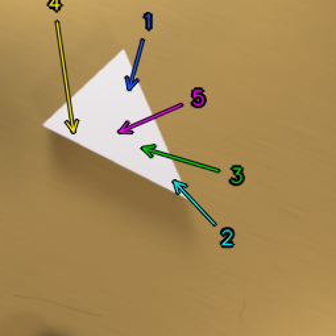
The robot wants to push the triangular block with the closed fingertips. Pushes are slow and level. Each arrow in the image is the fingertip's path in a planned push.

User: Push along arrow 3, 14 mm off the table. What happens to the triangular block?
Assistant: It slides, and turns clockwise by about 20° (seen from above).
